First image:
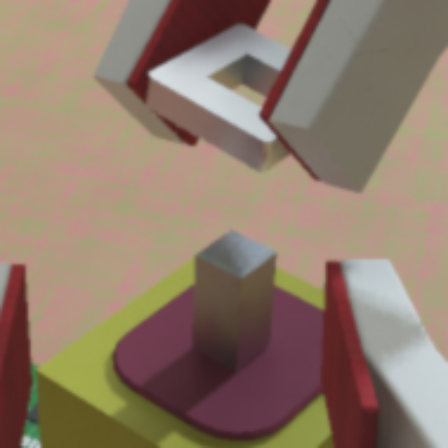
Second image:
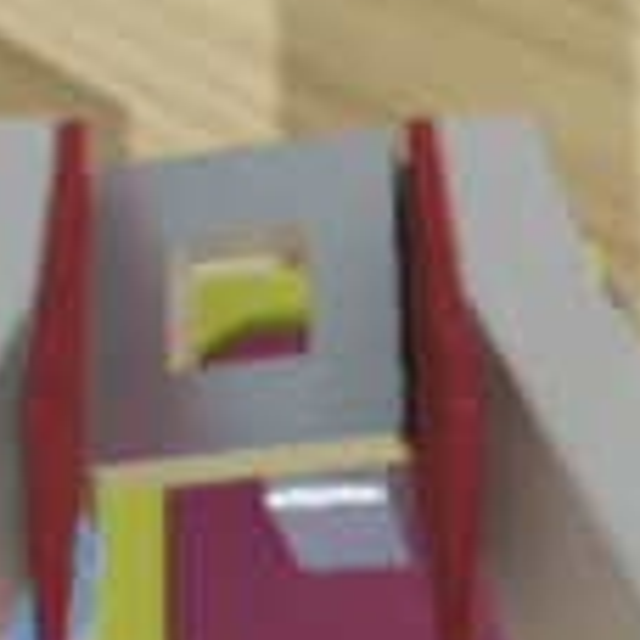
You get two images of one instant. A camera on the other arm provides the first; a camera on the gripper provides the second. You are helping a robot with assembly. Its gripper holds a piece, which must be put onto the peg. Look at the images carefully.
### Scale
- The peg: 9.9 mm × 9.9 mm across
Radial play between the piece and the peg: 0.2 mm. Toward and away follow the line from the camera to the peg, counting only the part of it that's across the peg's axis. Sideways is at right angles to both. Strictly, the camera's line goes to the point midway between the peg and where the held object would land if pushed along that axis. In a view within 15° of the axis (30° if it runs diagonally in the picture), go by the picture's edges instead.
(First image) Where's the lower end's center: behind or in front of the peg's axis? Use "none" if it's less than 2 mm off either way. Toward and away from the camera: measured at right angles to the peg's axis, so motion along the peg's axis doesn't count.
none
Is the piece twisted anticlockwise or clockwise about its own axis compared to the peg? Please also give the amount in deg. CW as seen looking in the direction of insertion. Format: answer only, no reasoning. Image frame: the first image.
0.0°
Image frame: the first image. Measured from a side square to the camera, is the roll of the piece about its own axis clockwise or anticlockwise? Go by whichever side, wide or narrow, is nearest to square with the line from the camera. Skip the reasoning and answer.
clockwise
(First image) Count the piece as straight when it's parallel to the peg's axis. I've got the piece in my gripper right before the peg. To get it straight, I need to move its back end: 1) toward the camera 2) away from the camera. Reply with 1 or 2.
2
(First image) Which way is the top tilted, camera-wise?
Toward the camera.
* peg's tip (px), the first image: [236, 250]
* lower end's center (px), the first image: [247, 110]
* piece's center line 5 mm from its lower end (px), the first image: [252, 84]
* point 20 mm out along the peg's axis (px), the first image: [241, 150]
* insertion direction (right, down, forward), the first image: [-0.02, 0.83, 0.56]
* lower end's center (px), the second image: [259, 322]
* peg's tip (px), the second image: [323, 440]
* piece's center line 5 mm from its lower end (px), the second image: [240, 298]
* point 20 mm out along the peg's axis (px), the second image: [287, 358]
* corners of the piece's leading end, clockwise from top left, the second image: [111, 197], [406, 157], [422, 459], [108, 493]
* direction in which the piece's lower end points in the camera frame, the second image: [0.28, 0.45, 0.84]
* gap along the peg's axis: 28 mm
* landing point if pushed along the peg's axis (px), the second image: [313, 439]
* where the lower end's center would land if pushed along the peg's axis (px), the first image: [239, 252]
